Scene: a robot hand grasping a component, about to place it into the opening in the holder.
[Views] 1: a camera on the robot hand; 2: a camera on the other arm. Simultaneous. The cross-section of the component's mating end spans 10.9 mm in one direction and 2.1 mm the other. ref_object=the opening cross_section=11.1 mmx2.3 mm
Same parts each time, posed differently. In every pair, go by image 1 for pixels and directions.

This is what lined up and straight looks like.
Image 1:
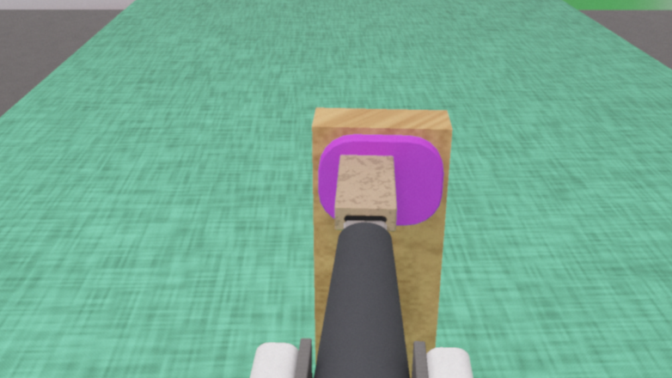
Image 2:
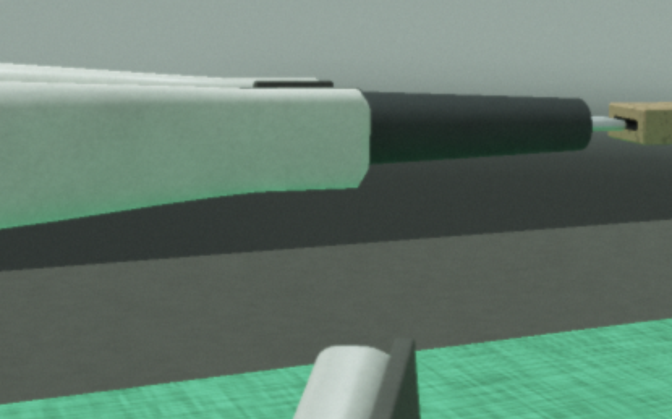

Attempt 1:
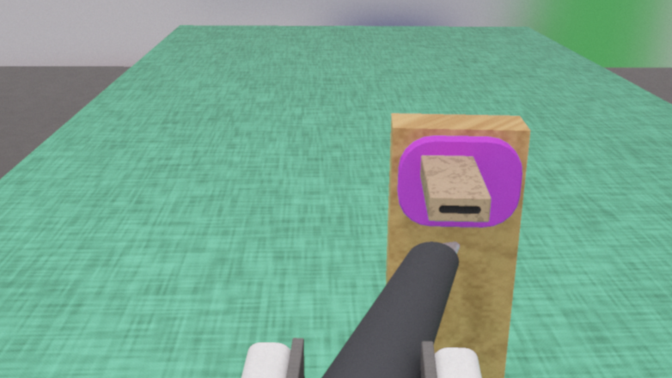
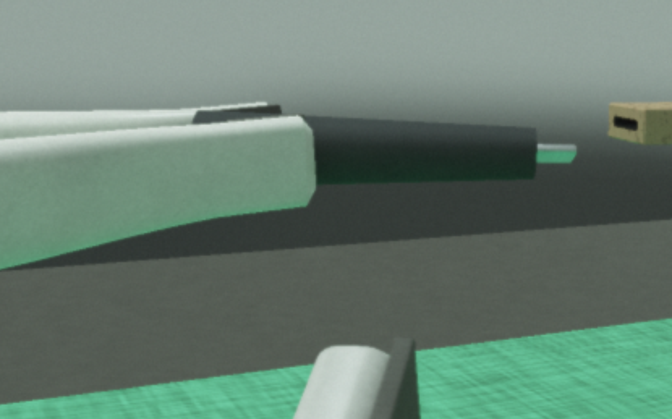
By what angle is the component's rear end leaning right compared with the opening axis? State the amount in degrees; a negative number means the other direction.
-17
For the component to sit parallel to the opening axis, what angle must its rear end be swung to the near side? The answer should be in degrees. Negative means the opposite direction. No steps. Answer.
-5
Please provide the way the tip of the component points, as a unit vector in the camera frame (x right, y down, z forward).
[0.33, -0.31, 0.89]

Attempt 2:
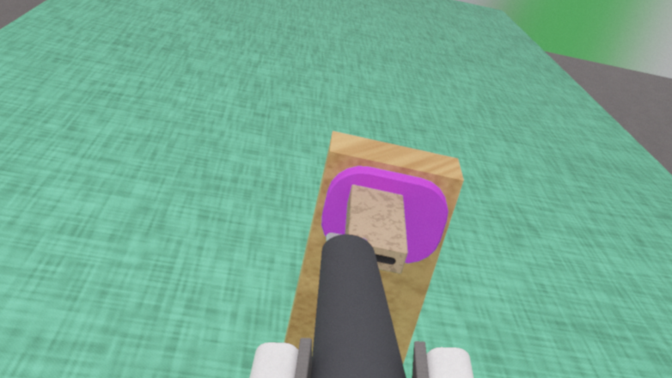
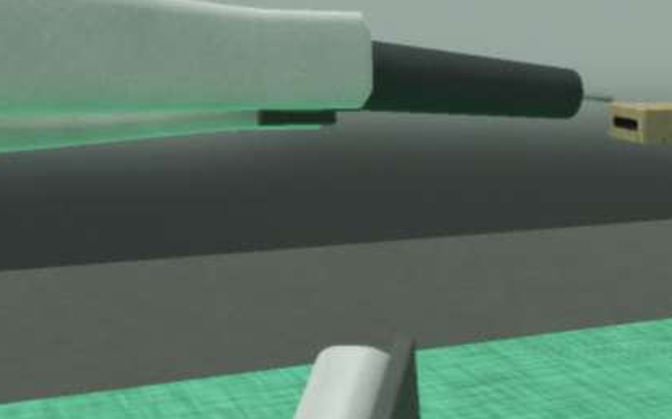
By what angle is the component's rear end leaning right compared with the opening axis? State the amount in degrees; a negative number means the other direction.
4
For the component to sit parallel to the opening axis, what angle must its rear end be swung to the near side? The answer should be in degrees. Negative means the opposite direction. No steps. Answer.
-4
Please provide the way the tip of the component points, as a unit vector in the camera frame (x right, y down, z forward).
[-0.04, -0.35, 0.94]

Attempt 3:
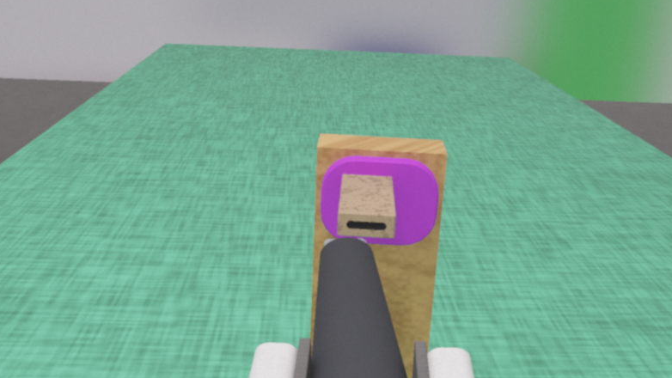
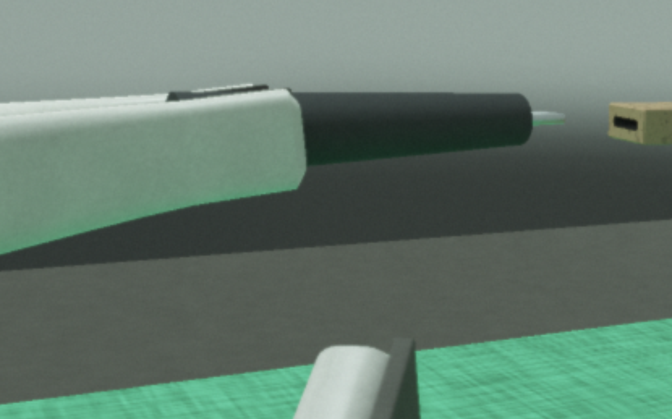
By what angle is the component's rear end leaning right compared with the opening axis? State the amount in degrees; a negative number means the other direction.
4
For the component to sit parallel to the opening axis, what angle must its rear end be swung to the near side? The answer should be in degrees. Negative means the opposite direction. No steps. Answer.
1
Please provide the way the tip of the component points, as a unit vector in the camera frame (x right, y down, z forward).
[-0.05, -0.33, 0.94]
